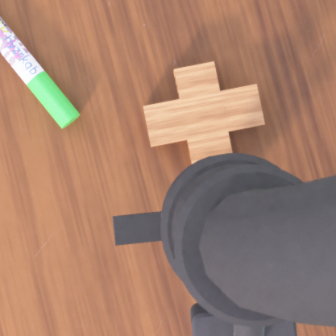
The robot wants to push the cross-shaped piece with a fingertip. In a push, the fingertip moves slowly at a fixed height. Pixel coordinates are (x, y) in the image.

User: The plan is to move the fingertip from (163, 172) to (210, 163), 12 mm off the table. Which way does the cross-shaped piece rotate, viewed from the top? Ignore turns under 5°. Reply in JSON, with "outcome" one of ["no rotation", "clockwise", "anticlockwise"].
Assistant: {"outcome": "anticlockwise"}
